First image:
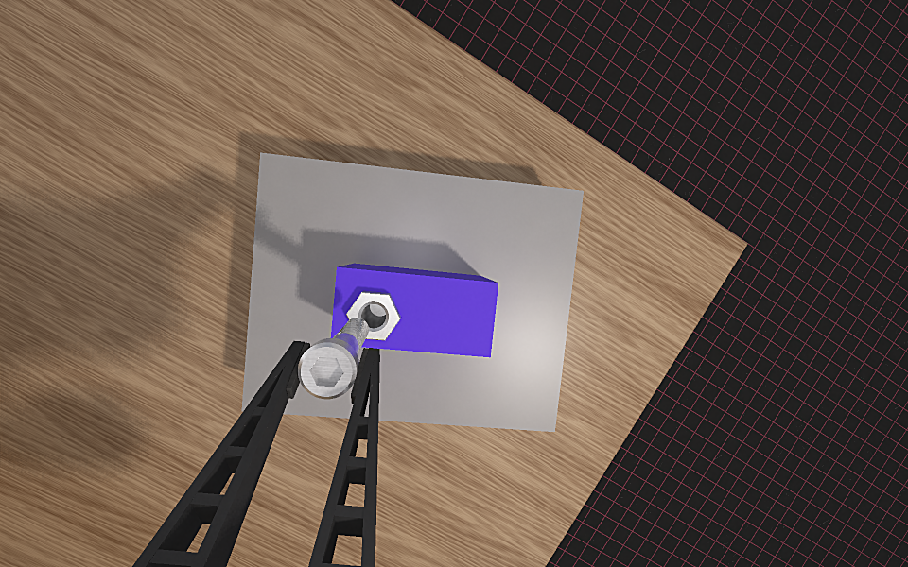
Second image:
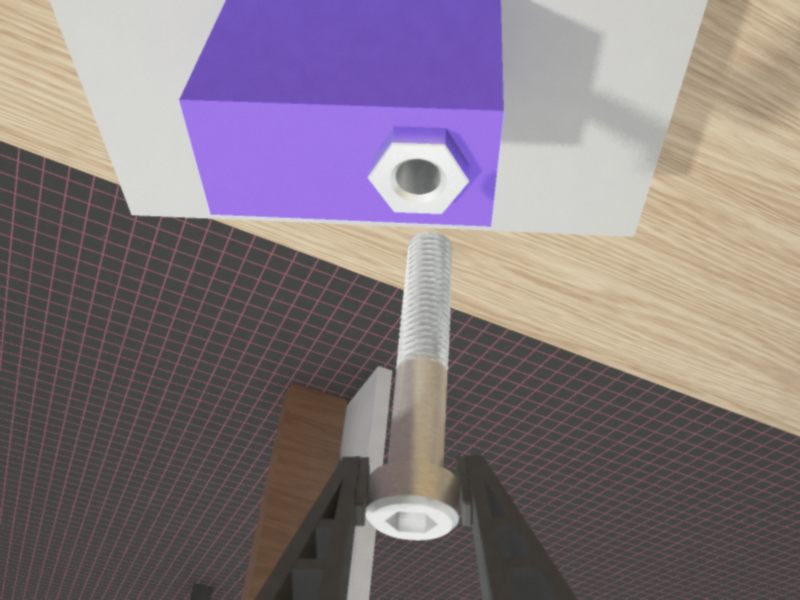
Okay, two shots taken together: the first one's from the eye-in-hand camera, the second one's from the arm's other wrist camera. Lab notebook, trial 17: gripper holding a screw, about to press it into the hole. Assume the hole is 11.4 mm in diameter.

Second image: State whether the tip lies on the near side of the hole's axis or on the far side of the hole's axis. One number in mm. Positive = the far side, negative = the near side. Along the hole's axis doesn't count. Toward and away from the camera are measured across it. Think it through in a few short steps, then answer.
Tip at [430, 246], hole at [418, 180]
Gap along the axis ≈ 24.5 mm
Pushed straight in, it lands at [435, 175]
Its miss has a component of 7.1 px to the near side
Scale that way ≈ 3.2 px/mm
Offset = 7.1 / 3.2 = 2.2 mm
Answer: -2.2

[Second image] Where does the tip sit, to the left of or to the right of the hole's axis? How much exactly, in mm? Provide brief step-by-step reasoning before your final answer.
Tip at [430, 246], hole at [418, 180]
Gap along the axis ≈ 24.5 mm
Pushed straight in, it lands at [435, 175]
Its miss has a component of 17.0 px right
Scale that way ≈ 4.1 px/mm
Offset = 17.0 / 4.1 = 4.1 mm
Answer: right, 4.1 mm

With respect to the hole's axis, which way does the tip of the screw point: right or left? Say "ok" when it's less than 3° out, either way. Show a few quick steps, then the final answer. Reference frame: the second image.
Tip at [430, 246]
50 mm back along its center line: [416, 445]
If it were straight, that would be at [416, 445]
The difference has a component of 0.0 px left
At about 5.64 px/mm, that's 0.0 / 5.64 = 0.0 mm
Its back end leans asin(0.0 / 50) = 0° that way
Answer: ok
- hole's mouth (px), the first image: [373, 316]
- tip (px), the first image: [357, 329]
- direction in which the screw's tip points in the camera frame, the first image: [-0.09, -0.07, 0.99]
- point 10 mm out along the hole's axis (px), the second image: [415, 208]
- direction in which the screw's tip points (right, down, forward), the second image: [0.07, -0.75, 0.65]
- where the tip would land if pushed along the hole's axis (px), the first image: [363, 320]

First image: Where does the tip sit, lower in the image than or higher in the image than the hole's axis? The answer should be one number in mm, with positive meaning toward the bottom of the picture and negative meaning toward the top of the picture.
1.6

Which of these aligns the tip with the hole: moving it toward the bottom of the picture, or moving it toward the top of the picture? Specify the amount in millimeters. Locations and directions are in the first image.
up, 1.6 mm
